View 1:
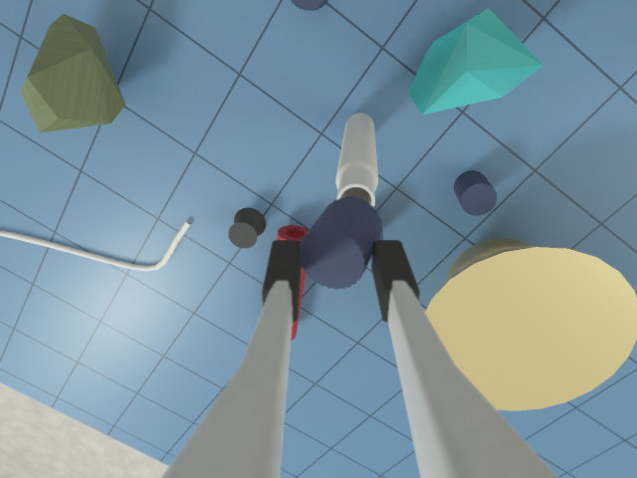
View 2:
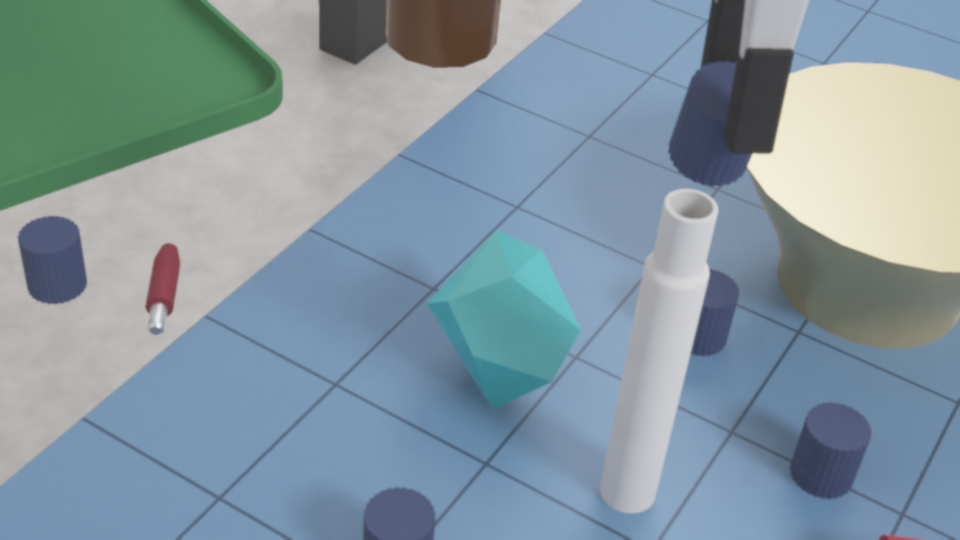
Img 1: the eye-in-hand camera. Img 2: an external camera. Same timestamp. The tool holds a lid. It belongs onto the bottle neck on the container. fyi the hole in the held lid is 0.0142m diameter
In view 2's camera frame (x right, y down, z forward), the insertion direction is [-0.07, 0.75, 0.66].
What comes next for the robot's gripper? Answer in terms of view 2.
Tilt the lid's back end 6° left and 13° away from the camera, pivoting on its leading end. Shift the lid 1.3 mm left. Then slide it straight on.
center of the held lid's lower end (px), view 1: (352, 224)
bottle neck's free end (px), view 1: (355, 201)
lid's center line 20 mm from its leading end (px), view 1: (333, 255)
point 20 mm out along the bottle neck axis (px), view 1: (354, 226)
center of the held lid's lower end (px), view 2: (708, 154)
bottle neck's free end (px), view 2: (691, 205)
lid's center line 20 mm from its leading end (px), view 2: (729, 99)
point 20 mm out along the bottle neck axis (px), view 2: (705, 140)
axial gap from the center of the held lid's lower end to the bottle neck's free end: 16.3 mm
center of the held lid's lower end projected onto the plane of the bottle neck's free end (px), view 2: (696, 207)
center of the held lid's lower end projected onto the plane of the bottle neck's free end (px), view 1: (353, 204)
